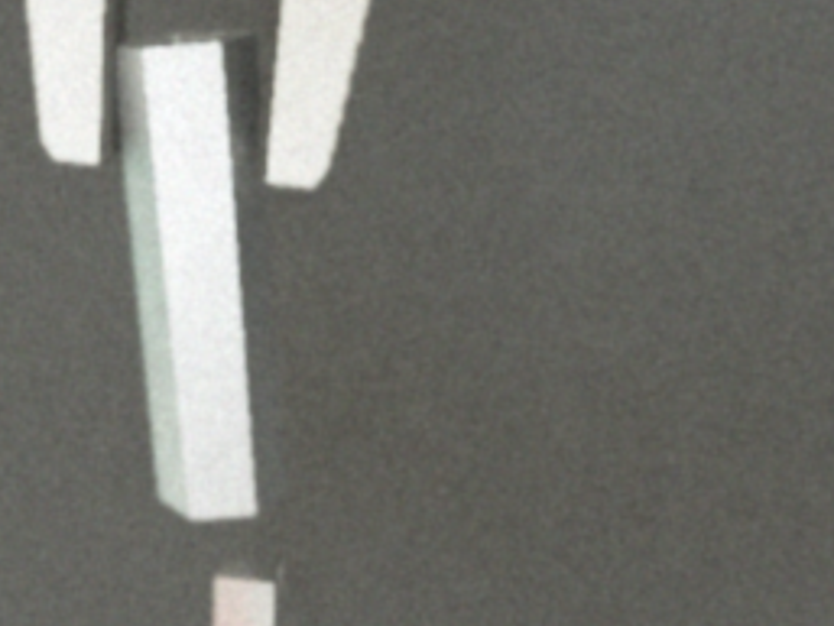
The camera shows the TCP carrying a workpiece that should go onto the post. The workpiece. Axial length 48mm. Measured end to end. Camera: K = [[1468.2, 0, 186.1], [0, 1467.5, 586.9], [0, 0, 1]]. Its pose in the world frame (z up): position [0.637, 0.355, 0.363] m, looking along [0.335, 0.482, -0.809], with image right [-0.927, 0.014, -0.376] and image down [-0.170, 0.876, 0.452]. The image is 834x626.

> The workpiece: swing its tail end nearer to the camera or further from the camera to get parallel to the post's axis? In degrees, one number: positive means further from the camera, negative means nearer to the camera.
1
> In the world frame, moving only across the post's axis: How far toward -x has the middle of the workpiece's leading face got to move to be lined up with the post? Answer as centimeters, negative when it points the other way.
0.48
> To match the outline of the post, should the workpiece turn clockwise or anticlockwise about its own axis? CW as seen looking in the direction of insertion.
anticlockwise
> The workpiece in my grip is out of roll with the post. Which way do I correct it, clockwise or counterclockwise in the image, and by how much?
Counterclockwise, by 19°.
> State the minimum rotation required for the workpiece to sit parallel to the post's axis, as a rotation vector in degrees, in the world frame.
[3, 0, -5]
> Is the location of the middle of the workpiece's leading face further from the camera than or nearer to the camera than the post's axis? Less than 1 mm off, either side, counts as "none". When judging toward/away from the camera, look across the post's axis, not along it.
further
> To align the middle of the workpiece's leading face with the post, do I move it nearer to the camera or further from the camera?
nearer
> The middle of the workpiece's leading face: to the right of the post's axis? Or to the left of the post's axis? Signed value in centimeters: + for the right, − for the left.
-0.30
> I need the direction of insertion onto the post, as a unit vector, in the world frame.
[0.00, 1.00, 0.05]
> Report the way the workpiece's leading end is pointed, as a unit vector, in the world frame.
[-0.08, 1.00, 0.00]
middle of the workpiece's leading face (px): (223,495)
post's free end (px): (249,568)
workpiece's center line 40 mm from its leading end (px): (191,120)
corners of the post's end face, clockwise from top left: (226,553), (283,559), (273,584), (214,578)
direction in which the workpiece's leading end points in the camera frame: [0.09, 0.89, 0.45]
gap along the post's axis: 0.60 cm
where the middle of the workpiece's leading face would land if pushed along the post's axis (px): (222,545)
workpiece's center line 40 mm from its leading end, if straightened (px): (229,117)
